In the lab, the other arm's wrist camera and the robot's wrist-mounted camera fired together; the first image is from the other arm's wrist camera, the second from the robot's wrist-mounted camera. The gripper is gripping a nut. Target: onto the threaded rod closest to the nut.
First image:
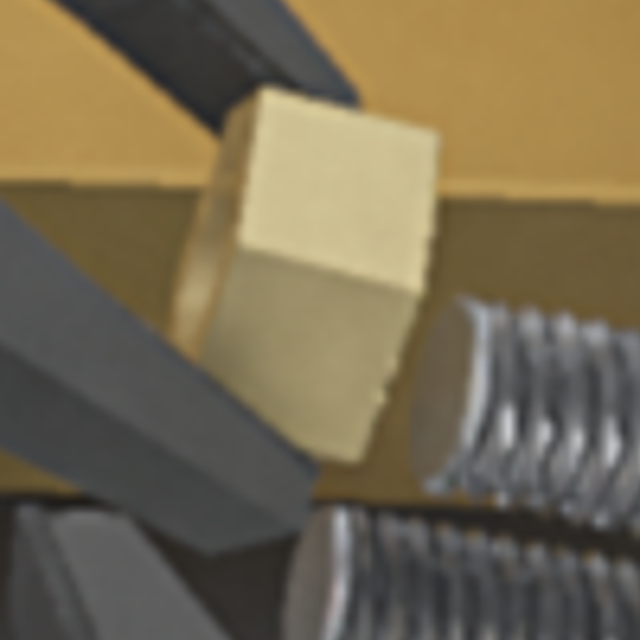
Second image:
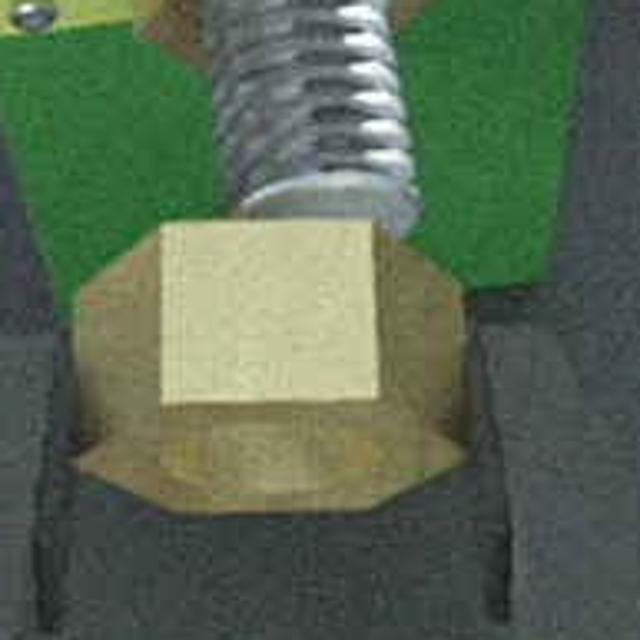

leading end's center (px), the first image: [380, 303]
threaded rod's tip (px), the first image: [440, 392]
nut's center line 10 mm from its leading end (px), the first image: [252, 269]
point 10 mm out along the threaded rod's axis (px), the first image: [311, 366]
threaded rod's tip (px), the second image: [323, 227]
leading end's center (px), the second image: [268, 285]
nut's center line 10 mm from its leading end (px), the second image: [270, 411]
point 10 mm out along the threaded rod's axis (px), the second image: [340, 346]
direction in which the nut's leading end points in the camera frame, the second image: [-0.02, -0.87, 0.49]
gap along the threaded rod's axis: 6 mm
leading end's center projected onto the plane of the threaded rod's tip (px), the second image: [259, 218]
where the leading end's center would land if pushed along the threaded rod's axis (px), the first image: [453, 317]

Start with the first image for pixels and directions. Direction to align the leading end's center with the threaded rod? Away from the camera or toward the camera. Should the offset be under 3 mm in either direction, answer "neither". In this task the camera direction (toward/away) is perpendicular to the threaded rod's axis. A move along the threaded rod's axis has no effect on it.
neither

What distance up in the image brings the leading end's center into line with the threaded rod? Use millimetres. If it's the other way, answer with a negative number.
-6

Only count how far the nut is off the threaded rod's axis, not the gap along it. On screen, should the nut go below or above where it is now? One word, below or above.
below

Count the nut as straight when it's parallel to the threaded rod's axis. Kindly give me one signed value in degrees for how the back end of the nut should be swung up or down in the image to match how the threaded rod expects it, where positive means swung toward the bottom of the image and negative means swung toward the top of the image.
+4°

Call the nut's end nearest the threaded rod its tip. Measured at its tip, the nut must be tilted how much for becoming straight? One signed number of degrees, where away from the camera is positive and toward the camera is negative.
+4°

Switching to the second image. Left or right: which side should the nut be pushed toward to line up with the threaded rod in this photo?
right

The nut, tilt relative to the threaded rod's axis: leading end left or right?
right

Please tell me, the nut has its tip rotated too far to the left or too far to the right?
Too far to the right.

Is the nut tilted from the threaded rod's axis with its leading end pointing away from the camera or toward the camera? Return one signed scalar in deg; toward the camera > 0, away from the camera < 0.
1
